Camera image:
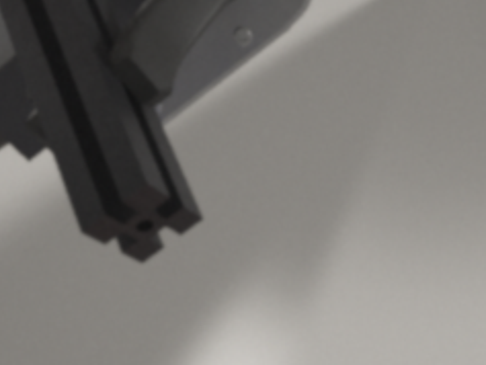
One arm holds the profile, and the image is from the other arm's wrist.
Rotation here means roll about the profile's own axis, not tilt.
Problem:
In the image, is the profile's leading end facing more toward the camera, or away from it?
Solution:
toward
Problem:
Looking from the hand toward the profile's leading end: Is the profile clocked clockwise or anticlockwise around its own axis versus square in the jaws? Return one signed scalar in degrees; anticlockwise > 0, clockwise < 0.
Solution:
0
